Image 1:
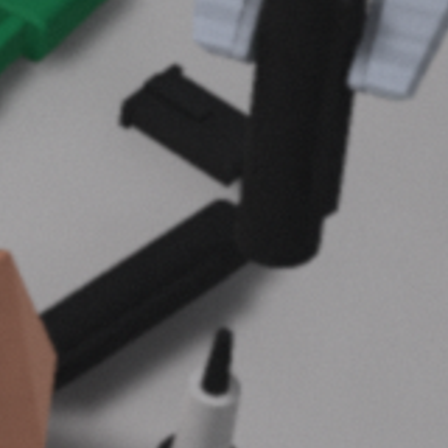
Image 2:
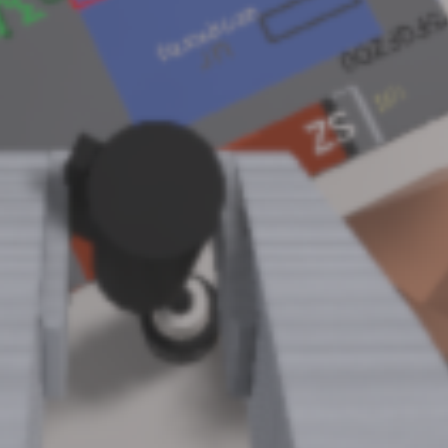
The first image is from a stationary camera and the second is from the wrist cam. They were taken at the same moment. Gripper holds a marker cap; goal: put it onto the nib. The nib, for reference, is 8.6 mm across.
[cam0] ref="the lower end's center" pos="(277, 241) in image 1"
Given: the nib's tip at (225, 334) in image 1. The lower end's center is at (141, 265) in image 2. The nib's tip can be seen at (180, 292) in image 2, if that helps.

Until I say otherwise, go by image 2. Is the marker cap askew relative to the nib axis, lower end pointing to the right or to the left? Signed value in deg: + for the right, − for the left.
-3

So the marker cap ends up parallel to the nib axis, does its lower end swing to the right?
yes

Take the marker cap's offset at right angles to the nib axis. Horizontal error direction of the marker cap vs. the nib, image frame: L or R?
L
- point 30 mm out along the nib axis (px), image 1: (255, 185)
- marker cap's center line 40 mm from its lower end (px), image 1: (305, 21)
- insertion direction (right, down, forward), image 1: [-0.02, 0.72, 0.70]
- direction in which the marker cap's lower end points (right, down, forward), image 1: [0.03, 0.74, 0.68]
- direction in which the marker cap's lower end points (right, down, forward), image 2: [0.00, 0.15, 0.99]
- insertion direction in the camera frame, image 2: [0.06, 0.16, 0.99]
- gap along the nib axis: 21.9 mm
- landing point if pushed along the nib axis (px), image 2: (146, 286)
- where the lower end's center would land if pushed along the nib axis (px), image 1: (254, 348)

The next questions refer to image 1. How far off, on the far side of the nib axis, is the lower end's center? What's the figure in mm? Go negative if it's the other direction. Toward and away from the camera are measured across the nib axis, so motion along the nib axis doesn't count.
-1.6

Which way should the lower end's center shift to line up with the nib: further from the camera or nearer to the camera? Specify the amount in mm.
further, 1.6 mm

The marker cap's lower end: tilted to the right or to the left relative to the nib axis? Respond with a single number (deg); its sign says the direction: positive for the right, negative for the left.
+3
